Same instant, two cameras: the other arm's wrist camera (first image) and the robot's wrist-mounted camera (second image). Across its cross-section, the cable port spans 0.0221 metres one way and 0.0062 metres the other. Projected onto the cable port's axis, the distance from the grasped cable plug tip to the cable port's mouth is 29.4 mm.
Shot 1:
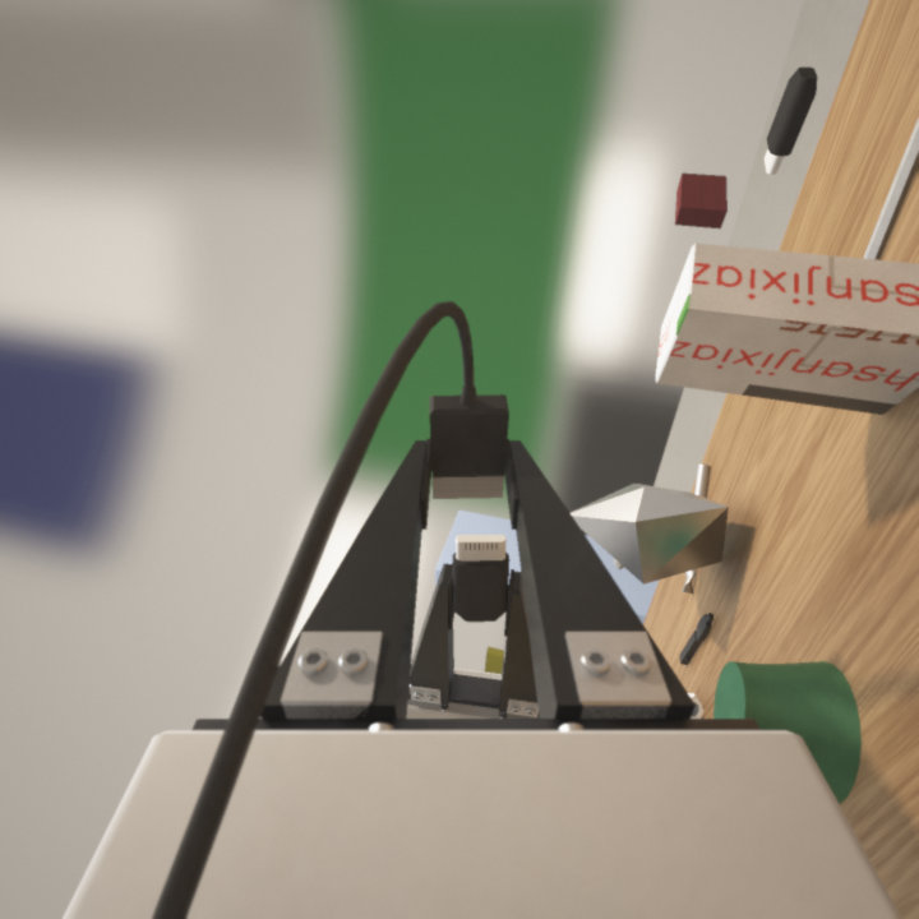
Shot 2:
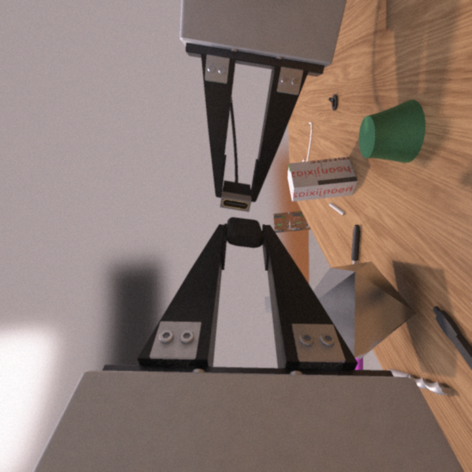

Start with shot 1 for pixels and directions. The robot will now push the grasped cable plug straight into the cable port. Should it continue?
Not yet. Tilt the grasped cable plug's rear end 12° to the far side, pivoting on its tip. Move the grasped cable plug 6.3 mm left. Then push it straight in.
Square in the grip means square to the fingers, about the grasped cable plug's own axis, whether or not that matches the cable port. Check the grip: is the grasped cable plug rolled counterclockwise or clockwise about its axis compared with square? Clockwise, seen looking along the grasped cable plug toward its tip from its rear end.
Clockwise
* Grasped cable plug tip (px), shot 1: (481, 538)
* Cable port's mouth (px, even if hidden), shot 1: (467, 488)
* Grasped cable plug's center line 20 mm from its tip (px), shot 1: (480, 574)
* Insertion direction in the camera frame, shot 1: [0.01, -0.75, -0.66]
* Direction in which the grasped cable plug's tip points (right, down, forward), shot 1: [-0.01, -0.88, -0.48]
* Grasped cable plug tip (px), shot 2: (242, 221)
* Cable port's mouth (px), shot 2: (235, 204)
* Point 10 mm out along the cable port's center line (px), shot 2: (235, 209)
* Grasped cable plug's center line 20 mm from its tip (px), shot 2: (243, 229)
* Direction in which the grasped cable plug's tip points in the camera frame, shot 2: [-0.02, -0.34, 0.94]
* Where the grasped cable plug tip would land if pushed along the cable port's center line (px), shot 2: (242, 205)
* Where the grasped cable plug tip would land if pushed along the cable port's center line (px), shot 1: (483, 488)
